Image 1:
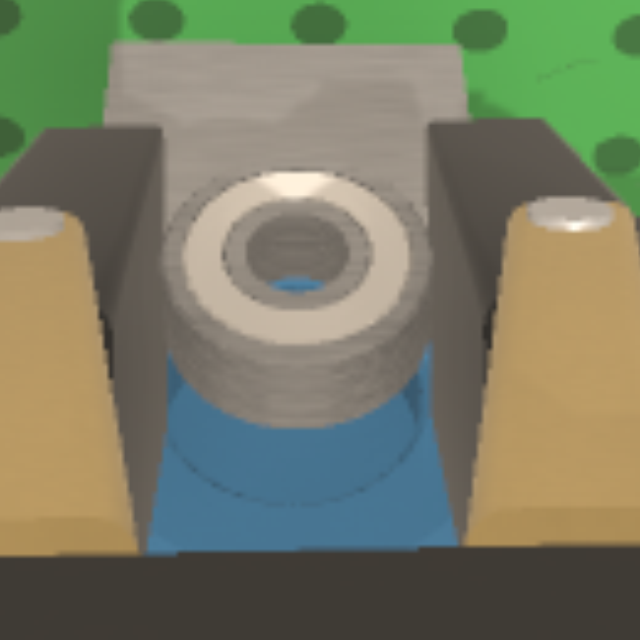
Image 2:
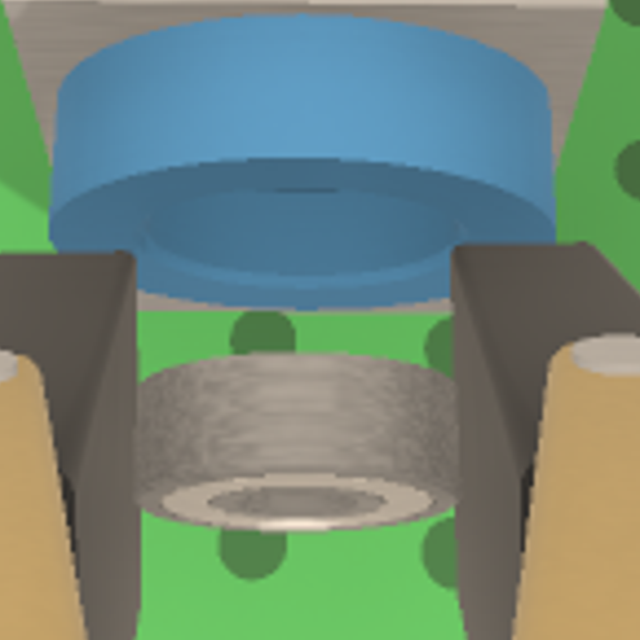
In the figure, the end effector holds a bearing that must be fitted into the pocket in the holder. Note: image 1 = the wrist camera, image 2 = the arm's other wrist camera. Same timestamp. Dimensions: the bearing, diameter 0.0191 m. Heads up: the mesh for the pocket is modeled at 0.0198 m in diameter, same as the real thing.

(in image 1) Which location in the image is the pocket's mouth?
[291, 382]

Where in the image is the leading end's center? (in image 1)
[297, 316]

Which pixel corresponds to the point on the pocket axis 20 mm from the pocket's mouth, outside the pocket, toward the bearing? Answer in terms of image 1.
[296, 187]

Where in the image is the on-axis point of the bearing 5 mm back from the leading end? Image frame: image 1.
[297, 266]

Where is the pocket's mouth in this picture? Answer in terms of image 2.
[302, 241]

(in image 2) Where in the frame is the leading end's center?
[296, 392]

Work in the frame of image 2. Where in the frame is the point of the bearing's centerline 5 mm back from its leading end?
[297, 478]

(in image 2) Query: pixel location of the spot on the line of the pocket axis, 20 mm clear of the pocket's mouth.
[298, 575]

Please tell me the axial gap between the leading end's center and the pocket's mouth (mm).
10

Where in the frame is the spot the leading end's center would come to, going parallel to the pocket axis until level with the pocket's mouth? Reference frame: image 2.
[298, 228]

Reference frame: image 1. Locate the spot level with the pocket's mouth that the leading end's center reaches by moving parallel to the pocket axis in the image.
[294, 411]

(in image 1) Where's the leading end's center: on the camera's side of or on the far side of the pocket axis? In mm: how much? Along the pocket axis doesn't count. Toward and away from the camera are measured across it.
3 mm to the camera's side

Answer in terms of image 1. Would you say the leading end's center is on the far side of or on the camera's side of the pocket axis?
camera's side

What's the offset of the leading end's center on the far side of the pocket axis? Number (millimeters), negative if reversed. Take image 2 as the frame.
-3

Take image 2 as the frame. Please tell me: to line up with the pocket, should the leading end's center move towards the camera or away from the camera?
away

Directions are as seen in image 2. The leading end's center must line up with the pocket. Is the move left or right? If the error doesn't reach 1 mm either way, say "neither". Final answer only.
neither
